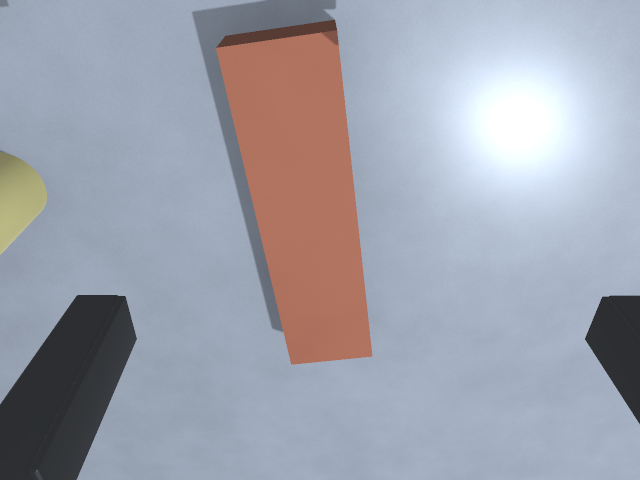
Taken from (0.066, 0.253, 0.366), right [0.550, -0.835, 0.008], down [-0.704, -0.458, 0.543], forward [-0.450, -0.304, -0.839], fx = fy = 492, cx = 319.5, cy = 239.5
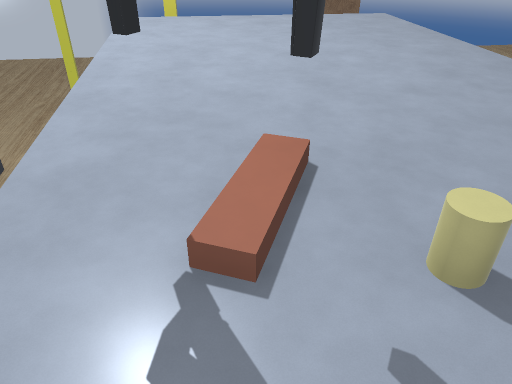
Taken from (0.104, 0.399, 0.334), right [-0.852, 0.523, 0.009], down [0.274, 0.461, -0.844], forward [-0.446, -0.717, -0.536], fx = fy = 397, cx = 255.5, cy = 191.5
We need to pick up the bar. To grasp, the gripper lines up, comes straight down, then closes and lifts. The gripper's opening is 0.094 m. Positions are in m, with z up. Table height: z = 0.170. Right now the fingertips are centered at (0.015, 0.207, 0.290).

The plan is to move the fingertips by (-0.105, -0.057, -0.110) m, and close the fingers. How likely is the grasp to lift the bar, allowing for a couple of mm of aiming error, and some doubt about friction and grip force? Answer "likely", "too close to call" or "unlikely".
too close to call
